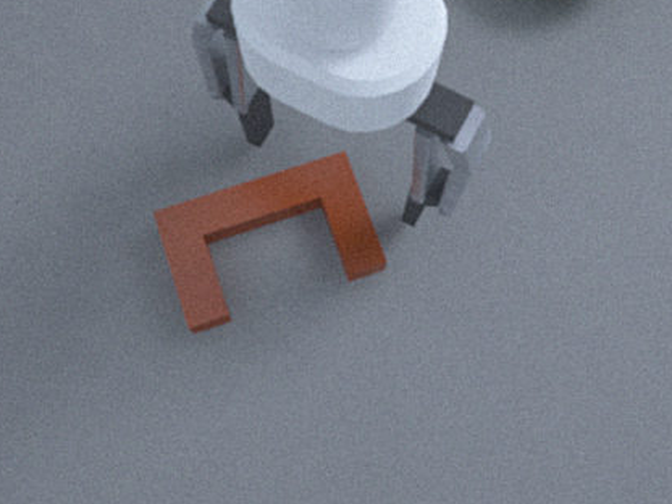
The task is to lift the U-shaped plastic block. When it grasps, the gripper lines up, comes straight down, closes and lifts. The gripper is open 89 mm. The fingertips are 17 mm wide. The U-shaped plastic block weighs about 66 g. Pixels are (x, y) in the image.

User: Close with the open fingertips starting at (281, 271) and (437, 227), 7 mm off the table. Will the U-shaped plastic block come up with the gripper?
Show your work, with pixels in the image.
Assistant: Way in: clear.
The fingers overlap it by 10 mm from their tips.
Width at the pads: 21 mm
Once gripped, the pads press on it head-on.
Weight: about 66 g
Center of mass: (266, 228), 52 mm horizontally from the middle of where it's gripped
The pads can hold that.
Answer: Yes
